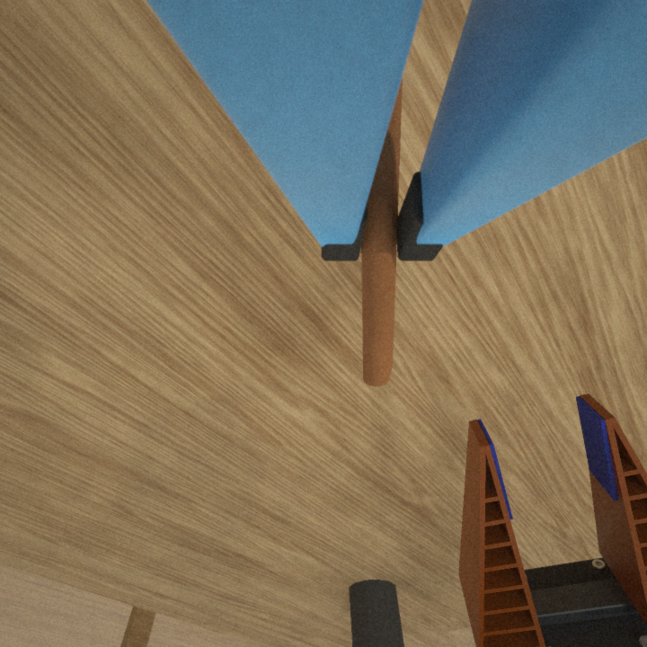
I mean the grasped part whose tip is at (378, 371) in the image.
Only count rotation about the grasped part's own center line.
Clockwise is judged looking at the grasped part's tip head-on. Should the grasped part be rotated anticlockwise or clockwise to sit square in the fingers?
Clockwise
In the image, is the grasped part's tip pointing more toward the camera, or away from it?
Away
